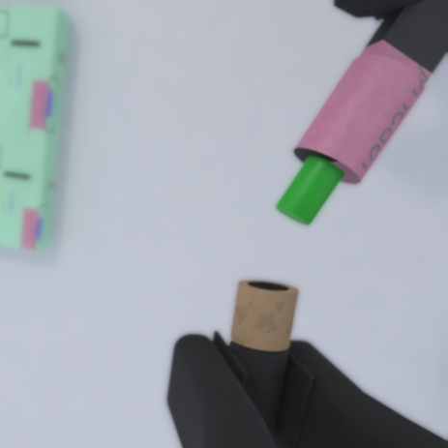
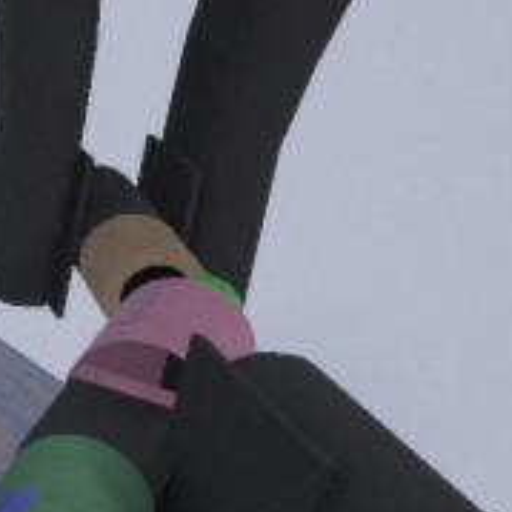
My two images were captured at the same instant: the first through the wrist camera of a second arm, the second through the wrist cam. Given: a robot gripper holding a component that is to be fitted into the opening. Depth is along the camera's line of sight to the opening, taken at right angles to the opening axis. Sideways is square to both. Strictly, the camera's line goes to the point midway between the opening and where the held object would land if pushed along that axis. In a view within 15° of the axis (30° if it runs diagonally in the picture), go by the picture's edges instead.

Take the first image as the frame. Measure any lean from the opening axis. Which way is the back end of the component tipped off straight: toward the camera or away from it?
The back end is tipped away from the camera.
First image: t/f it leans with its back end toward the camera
false
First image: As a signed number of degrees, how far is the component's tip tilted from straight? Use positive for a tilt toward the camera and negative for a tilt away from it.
+13°
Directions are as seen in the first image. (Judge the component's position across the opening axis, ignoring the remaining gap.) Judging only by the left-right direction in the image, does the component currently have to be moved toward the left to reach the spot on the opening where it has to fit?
Yes
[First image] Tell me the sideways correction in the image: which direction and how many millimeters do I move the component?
Left, 2 mm
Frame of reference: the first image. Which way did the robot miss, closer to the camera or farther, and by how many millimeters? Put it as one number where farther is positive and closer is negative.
-3 mm
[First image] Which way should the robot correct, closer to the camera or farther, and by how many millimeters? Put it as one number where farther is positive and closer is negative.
+3 mm
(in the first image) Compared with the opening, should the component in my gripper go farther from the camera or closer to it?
It should go farther from the camera.
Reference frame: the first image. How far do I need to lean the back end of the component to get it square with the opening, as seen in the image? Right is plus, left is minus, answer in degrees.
-24°
